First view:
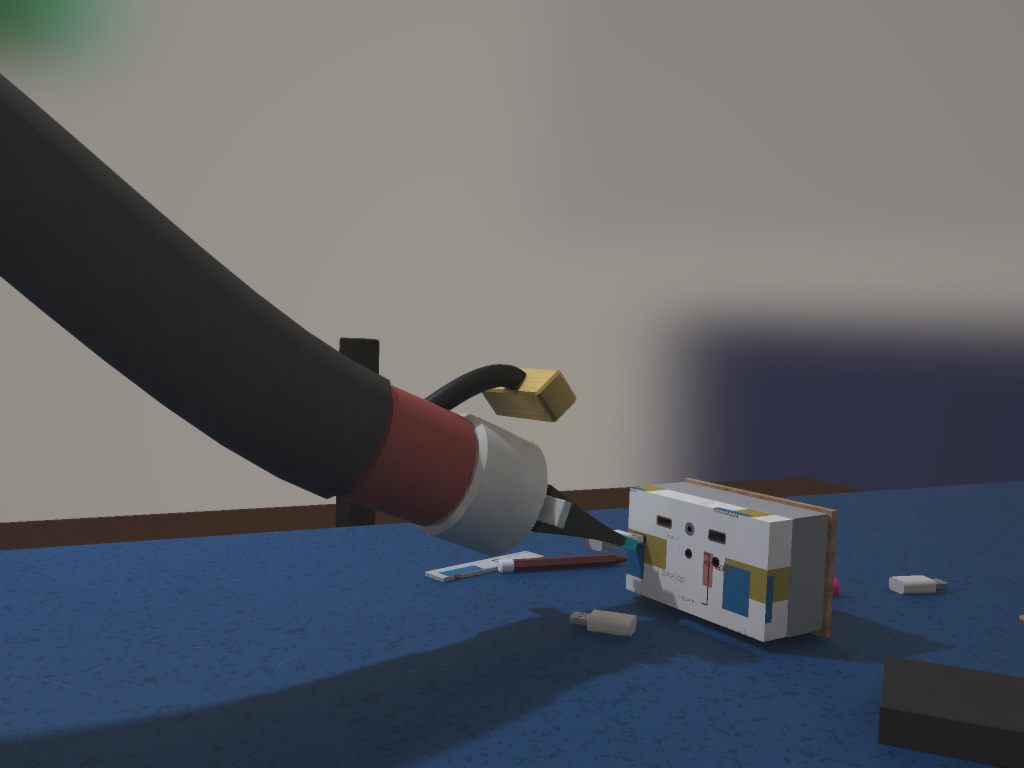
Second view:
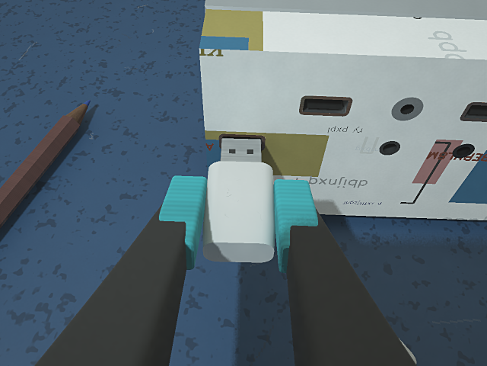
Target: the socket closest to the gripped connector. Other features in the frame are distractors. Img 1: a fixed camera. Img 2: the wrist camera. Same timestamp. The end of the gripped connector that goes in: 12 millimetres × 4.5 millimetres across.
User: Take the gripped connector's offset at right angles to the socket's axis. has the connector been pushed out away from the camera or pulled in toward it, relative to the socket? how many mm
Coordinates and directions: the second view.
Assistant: pulled in toward the camera, 0.8 mm
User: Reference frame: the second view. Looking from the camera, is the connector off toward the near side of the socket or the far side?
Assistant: Near side
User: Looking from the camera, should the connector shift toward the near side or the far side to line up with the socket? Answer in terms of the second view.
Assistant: Far side
